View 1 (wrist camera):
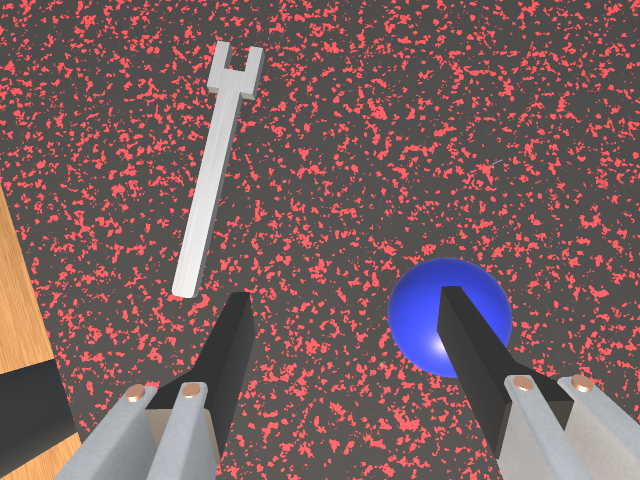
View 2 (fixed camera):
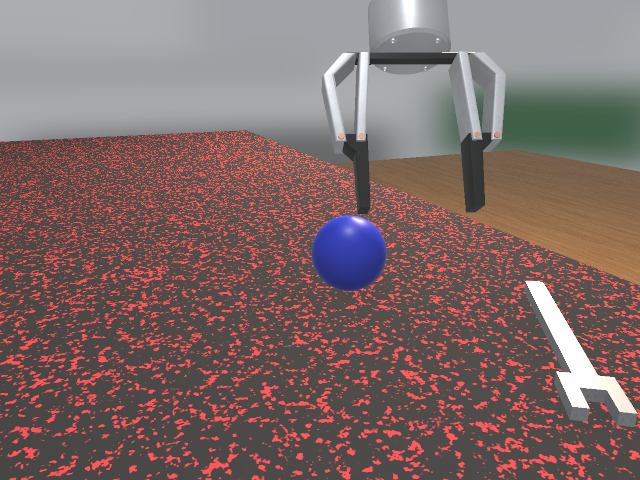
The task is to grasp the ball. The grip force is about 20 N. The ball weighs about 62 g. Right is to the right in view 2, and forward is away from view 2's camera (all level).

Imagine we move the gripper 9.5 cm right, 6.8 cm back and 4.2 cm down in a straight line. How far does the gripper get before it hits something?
All the way
